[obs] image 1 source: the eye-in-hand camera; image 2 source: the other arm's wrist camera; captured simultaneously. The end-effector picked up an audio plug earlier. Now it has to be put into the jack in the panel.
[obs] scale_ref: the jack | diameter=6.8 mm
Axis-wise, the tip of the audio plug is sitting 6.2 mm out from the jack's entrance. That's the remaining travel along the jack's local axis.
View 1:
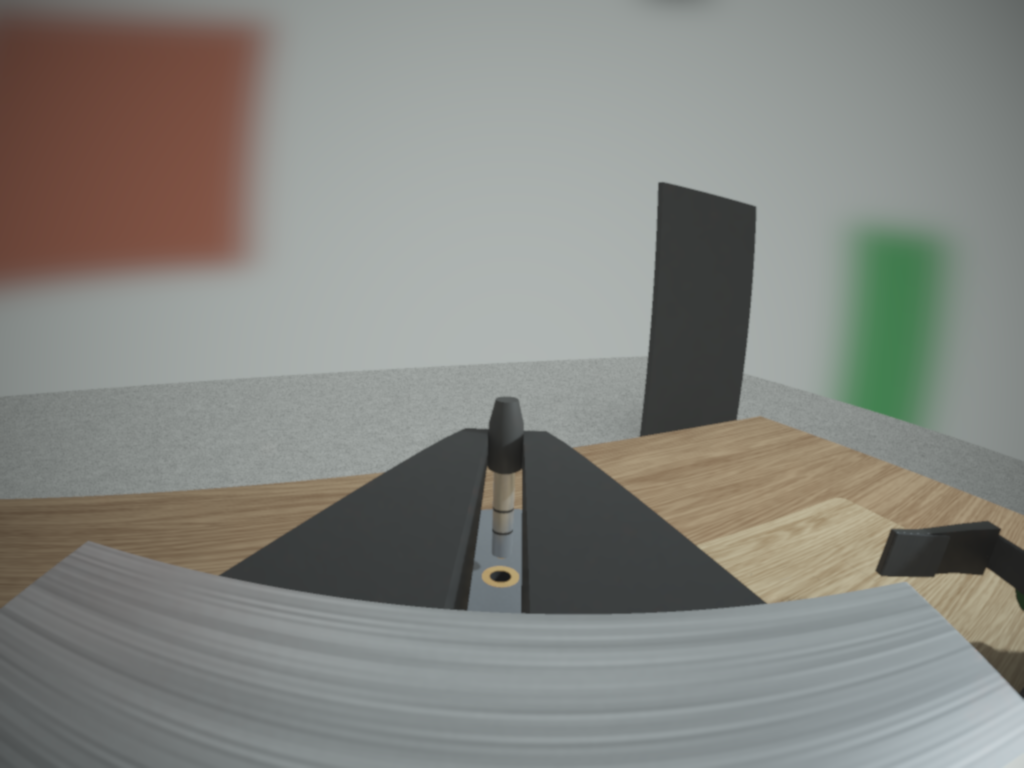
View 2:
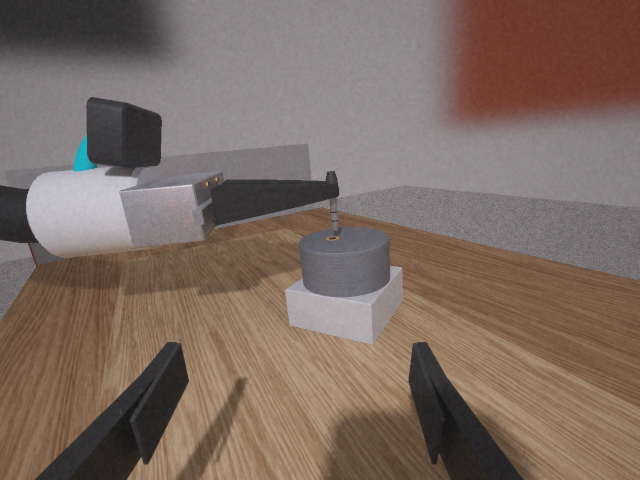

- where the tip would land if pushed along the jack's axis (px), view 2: (336, 238)
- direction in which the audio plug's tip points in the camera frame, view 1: [-0.04, 0.97, 0.23]
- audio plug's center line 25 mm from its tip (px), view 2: (333, 202)
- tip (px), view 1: (501, 555)
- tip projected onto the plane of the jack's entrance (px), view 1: (501, 571)
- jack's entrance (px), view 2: (332, 238)
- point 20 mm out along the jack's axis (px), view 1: (502, 521)
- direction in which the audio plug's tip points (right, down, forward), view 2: [0.08, 0.95, 0.29]
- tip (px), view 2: (335, 231)

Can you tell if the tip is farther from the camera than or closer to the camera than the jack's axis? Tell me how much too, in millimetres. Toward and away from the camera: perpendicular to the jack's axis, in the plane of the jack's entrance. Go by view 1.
3.0 mm farther

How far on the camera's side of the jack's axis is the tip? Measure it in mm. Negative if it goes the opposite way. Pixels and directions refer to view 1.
-3.0
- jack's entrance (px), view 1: (500, 576)
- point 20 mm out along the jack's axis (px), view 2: (330, 215)

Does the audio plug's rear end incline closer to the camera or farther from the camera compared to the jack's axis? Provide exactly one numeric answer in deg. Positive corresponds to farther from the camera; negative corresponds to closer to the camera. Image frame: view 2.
0

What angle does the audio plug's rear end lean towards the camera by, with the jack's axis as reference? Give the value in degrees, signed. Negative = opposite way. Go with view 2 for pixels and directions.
0
